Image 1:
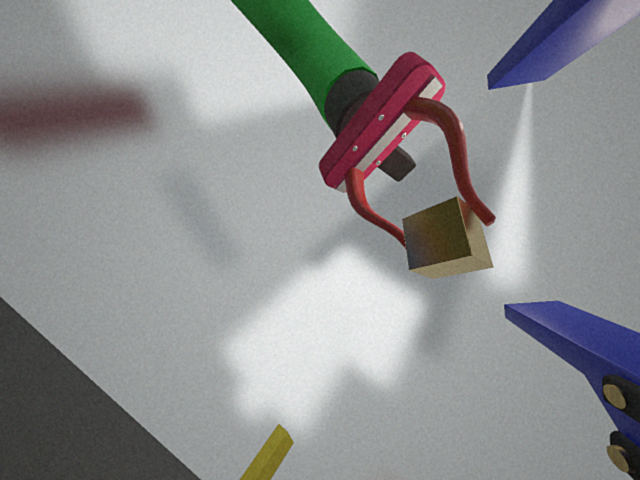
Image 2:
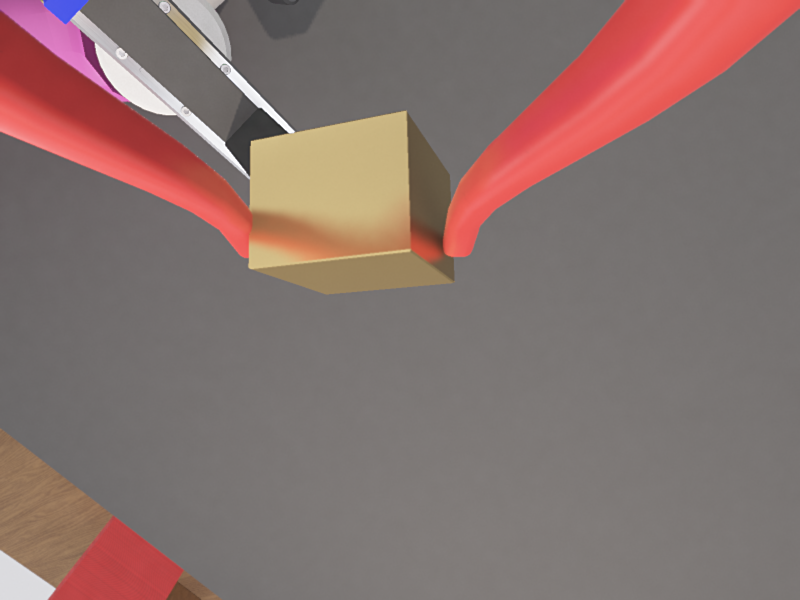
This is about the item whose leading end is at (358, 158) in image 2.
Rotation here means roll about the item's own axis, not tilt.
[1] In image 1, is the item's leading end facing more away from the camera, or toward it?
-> Toward
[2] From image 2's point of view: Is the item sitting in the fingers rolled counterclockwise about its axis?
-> Yes
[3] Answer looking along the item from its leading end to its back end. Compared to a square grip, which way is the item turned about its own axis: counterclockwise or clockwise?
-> Clockwise
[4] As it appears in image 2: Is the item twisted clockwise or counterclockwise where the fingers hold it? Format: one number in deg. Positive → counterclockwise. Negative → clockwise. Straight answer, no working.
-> +18
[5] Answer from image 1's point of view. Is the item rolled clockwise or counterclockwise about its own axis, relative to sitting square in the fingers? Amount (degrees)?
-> Clockwise, 18°
